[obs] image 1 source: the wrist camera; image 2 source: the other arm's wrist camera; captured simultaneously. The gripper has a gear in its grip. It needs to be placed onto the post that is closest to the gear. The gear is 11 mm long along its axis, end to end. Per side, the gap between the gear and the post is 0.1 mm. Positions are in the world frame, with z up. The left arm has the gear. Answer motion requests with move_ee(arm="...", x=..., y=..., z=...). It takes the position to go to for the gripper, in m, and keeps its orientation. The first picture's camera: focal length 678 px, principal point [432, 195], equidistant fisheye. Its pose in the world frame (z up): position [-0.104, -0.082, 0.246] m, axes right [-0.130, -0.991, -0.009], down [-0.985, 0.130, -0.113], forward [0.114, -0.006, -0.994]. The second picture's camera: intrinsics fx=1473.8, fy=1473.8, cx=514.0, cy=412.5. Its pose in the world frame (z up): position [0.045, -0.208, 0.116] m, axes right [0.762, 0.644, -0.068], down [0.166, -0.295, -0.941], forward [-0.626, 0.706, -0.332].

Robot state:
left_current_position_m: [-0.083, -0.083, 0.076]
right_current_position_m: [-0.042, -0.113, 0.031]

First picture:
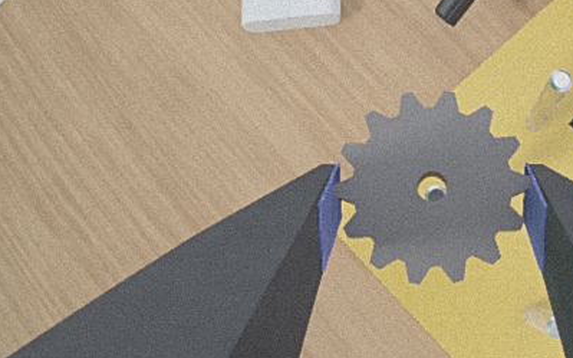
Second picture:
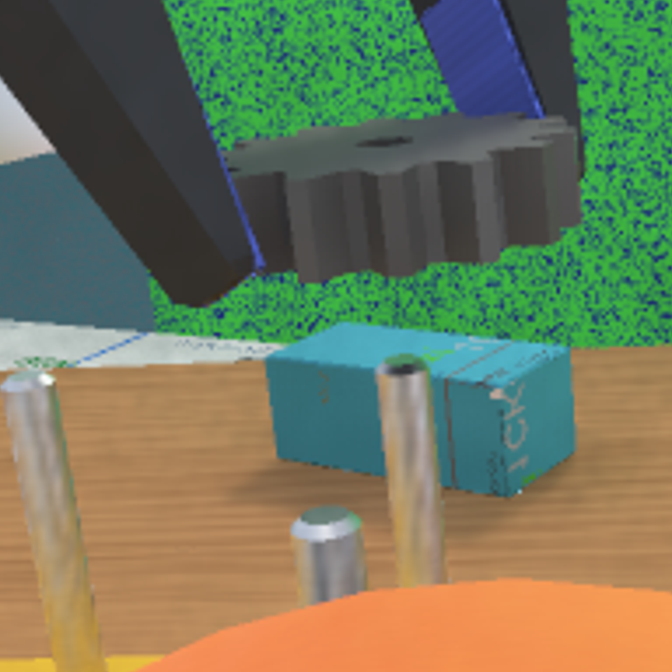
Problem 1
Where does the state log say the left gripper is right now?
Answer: [-0.083, -0.083, 0.076]
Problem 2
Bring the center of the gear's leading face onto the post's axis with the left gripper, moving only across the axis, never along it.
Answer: move_ee(arm="left", x=-0.083, y=-0.084, z=0.076)
